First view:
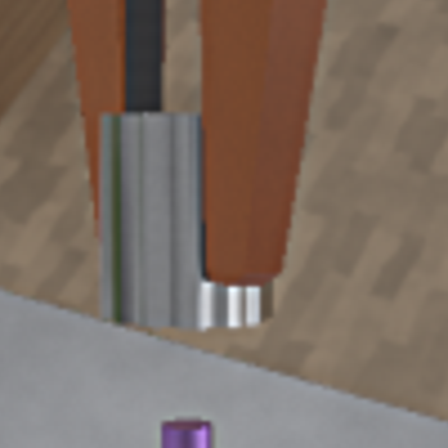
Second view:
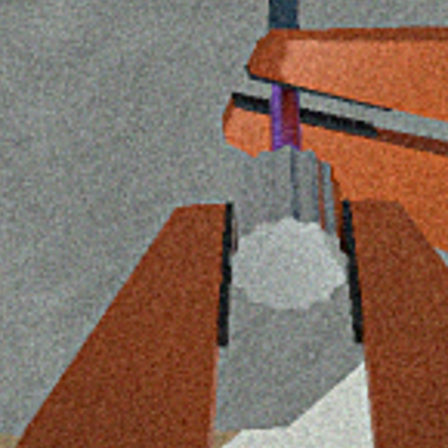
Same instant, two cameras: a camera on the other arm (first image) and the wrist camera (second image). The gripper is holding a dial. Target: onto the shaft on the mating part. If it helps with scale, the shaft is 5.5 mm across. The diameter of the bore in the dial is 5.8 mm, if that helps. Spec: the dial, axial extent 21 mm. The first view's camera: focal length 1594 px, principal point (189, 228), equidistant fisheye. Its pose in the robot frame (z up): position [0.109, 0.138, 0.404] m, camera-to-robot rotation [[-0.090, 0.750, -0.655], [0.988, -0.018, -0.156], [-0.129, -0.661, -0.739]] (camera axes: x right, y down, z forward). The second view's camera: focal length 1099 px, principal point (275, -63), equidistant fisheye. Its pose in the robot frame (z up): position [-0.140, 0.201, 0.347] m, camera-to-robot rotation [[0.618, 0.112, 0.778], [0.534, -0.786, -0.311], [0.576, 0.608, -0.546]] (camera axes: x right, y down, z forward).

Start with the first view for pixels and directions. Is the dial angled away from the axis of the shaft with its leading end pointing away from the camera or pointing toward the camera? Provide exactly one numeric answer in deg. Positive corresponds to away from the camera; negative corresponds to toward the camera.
0.0

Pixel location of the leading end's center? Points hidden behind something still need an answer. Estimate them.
(187, 316)

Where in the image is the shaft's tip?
(187, 424)

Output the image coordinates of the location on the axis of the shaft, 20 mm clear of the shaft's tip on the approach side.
(187, 235)

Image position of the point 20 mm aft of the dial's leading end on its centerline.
(187, 124)

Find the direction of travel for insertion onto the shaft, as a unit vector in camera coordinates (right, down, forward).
[0.00, 1.00, 0.08]

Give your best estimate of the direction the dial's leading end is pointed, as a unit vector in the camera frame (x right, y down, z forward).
[0.00, 1.00, 0.08]

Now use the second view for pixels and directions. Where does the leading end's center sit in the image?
(287, 191)

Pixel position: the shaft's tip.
(286, 156)

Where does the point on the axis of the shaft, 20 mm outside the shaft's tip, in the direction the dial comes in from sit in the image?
(287, 219)

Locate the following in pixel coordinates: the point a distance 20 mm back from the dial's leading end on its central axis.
(288, 261)

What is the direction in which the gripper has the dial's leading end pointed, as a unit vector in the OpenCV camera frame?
[0.00, -0.34, 0.94]

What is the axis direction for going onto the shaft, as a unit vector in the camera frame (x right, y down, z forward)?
[0.00, -0.34, 0.94]

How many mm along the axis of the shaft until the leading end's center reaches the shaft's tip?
11.5 mm

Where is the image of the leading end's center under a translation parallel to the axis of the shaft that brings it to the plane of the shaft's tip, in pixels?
(286, 156)

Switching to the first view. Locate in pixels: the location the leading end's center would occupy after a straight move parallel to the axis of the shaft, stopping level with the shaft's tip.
(187, 424)
